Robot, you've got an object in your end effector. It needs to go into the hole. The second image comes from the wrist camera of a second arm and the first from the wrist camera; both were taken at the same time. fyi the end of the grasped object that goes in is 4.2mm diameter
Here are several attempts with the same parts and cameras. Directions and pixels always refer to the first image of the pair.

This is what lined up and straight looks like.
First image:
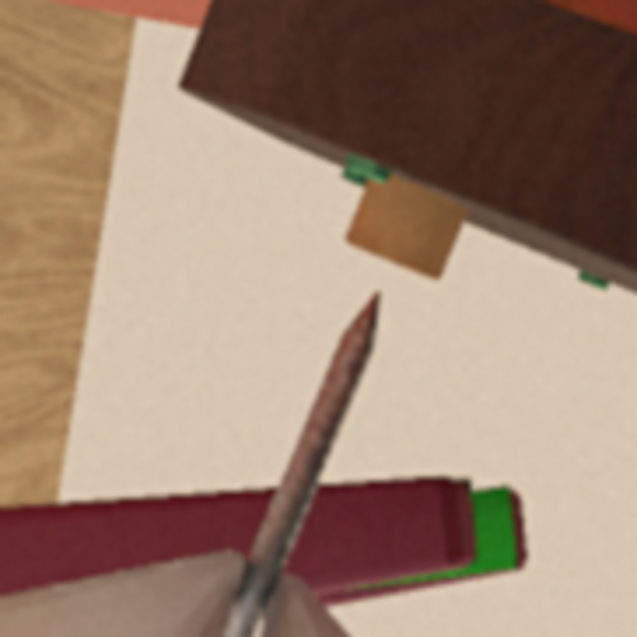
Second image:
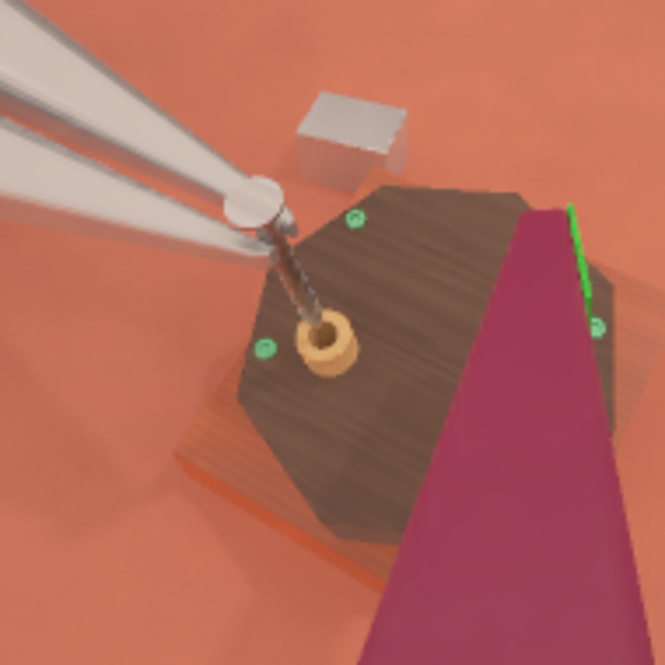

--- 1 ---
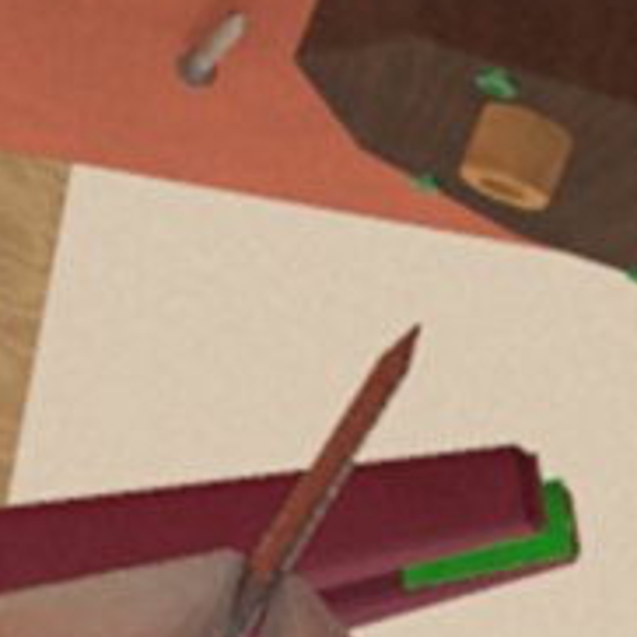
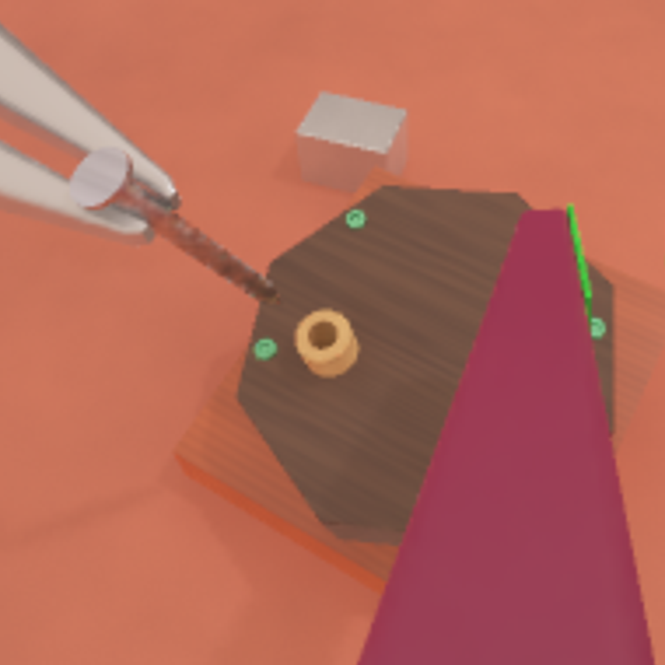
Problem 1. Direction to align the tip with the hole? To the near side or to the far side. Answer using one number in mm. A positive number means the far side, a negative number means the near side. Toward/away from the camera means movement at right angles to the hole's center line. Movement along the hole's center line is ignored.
+3
